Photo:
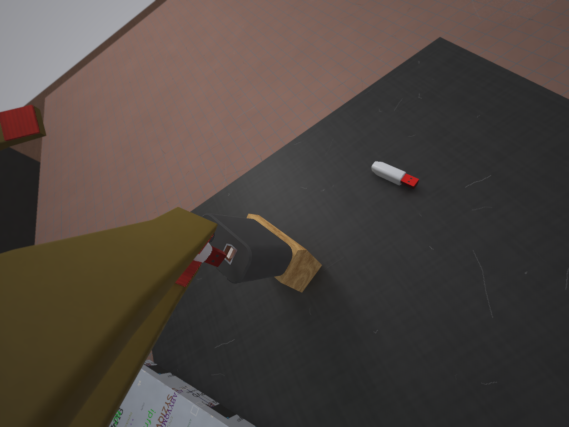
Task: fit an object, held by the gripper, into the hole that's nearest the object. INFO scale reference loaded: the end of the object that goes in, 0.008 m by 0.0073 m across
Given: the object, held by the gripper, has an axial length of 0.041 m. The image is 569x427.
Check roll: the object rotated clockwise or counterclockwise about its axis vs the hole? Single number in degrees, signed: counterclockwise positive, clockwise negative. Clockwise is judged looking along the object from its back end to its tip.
-1

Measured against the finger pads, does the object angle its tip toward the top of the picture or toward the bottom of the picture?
Down

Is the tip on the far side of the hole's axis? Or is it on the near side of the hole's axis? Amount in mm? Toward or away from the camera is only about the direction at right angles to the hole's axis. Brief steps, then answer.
Tip at [219, 257], hole at [228, 252]
Gap along the axis ≈ 7.6 mm
Pushed straight in, it lands at [229, 257]
Its miss has a component of 0.7 px to the near side
Scale that way ≈ 1.25 px/mm
Offset = 0.7 / 1.25 = 0.6 mm
Answer: Near side, 0.6 mm

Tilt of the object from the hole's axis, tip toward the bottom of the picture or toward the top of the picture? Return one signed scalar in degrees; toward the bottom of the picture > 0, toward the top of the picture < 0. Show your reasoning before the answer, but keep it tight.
Tip at [219, 257]
10 mm back along its center line: [206, 252]
If it were straight, that would be at [205, 258]
The difference has a component of 6.5 px toward the top of the picture
At about 1.93 px/mm, that's 6.5 / 1.93 = 3.4 mm
Its back end leans asin(3.4 / 10) = 20° that way, so its tip points toward the bottom of the picture
Answer: 20

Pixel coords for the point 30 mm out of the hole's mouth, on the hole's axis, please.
[184, 254]

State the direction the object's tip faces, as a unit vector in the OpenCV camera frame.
[0.52, 0.43, 0.74]
